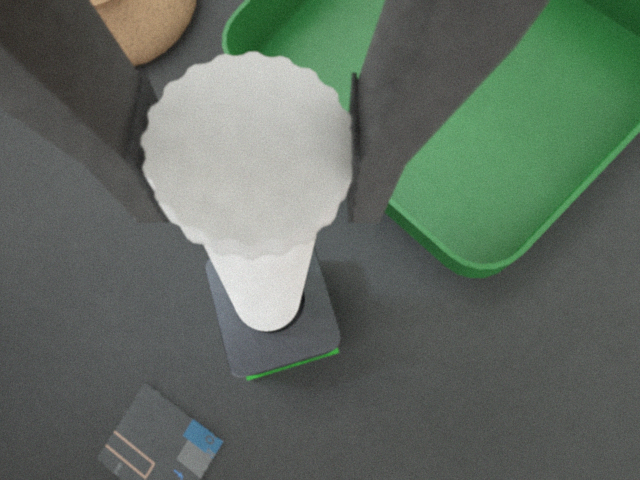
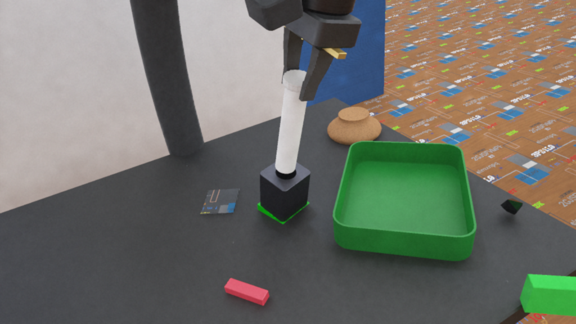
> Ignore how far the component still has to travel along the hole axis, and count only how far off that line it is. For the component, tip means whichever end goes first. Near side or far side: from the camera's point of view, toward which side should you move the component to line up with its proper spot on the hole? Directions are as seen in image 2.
Near side

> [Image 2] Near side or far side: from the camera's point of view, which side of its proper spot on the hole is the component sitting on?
Far side

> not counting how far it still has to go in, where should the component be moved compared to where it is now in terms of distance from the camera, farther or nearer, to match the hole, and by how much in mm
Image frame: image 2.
nearer, 1 mm

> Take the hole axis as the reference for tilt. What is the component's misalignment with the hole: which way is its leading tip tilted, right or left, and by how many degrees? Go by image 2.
Left, 4.0 degrees

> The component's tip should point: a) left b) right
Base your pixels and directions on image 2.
b

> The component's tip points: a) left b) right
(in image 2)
a

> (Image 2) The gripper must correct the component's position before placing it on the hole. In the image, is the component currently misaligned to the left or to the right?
To the left

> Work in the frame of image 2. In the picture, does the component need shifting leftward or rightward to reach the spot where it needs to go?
It needs shifting rightward.

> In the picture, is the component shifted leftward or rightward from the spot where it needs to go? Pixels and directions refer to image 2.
It's shifted leftward.
